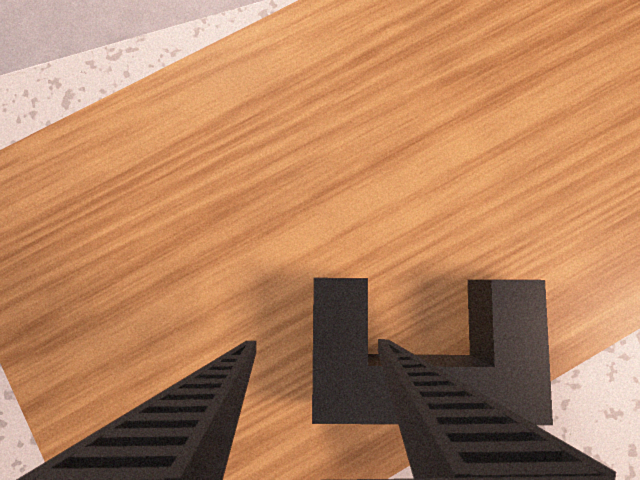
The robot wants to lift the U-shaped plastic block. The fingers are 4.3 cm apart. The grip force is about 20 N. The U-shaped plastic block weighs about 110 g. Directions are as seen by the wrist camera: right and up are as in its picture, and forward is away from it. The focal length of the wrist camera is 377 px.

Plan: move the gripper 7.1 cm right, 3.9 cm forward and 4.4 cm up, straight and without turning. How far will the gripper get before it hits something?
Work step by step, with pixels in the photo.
Path of the gripper's tip: (317, 345) to (472, 226)
Height above the table: 6.1 cm to 2.8 cm
Nothing is in the way.
Answer: All the way

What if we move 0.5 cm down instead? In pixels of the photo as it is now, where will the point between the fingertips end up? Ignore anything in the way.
(317, 359)

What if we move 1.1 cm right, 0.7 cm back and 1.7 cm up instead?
(349, 301)

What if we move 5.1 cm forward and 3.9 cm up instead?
(317, 236)

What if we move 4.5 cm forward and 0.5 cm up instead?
(317, 307)

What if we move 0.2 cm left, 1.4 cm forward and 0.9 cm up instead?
(312, 313)

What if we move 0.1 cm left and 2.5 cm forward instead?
(314, 328)

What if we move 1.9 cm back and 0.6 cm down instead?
(316, 384)

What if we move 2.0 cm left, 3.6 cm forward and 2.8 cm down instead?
(272, 384)
